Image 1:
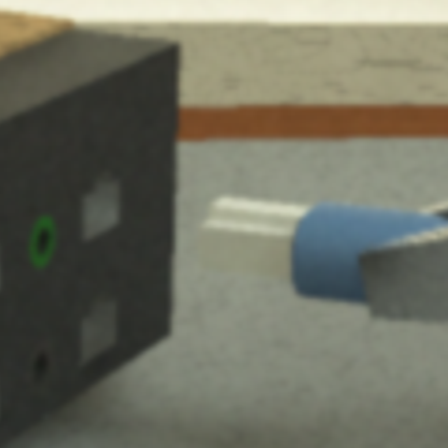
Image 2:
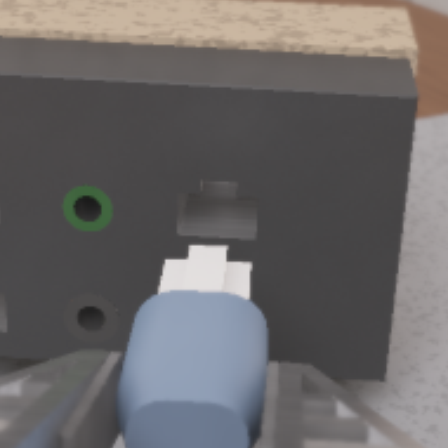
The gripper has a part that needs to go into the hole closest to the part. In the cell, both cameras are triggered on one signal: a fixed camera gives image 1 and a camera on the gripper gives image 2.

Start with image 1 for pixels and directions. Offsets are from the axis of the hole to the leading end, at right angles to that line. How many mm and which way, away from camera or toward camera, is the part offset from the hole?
0.7 mm away from the camera.
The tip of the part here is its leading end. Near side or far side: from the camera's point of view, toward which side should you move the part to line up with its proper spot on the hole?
Near side
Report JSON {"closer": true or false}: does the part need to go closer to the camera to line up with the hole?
{"closer": true}
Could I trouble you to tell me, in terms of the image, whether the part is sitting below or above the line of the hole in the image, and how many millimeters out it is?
Below, 1.6 mm
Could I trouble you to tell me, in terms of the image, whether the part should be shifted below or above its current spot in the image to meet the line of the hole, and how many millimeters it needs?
Above, 1.6 mm
